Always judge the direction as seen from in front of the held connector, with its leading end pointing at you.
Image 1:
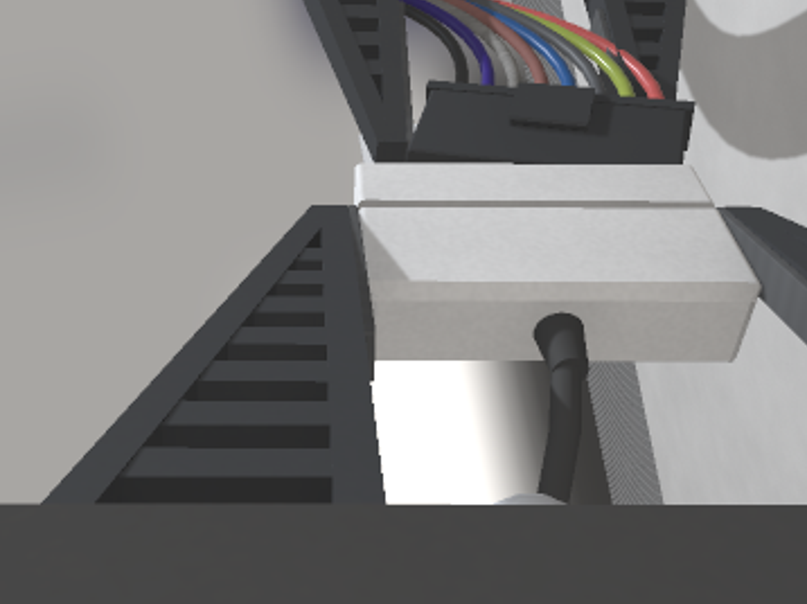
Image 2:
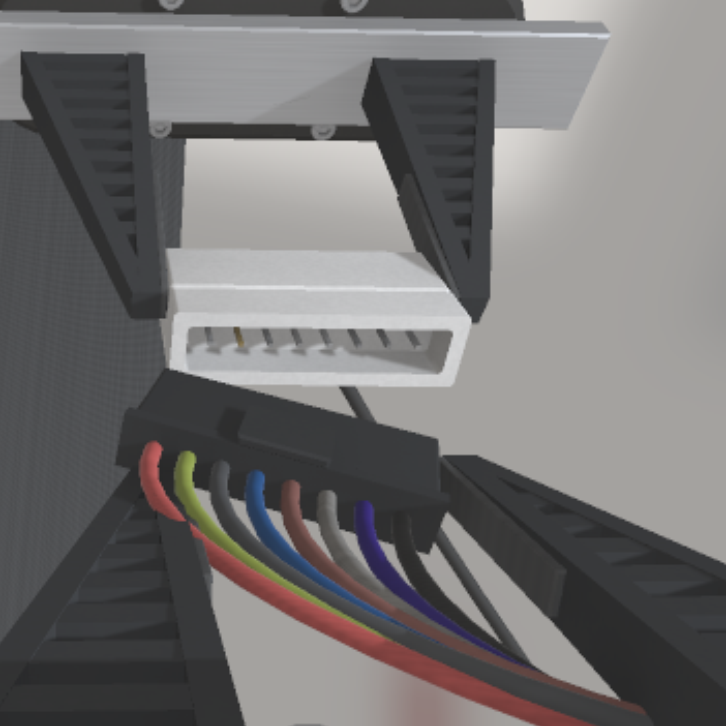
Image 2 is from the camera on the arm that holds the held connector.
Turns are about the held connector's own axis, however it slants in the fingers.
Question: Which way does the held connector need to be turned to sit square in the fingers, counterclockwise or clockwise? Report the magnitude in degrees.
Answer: clockwise, 9 degrees
